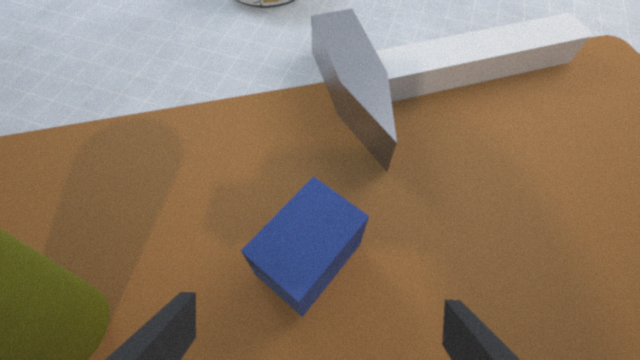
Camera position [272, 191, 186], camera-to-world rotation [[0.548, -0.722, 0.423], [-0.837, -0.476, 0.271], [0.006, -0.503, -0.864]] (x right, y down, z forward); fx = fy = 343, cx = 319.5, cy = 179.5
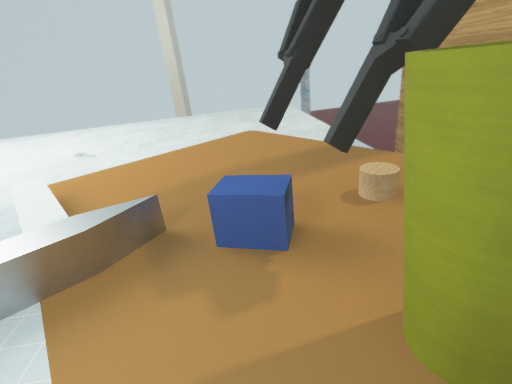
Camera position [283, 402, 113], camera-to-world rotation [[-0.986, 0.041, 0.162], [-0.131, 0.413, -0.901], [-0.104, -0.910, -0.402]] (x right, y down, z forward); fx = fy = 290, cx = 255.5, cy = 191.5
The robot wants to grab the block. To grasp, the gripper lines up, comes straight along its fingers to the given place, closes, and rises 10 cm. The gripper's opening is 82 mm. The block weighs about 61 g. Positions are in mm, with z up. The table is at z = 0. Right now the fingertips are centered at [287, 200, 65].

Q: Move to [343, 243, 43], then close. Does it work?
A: No.

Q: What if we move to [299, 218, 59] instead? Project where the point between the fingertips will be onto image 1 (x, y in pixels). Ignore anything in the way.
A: [296, 264]
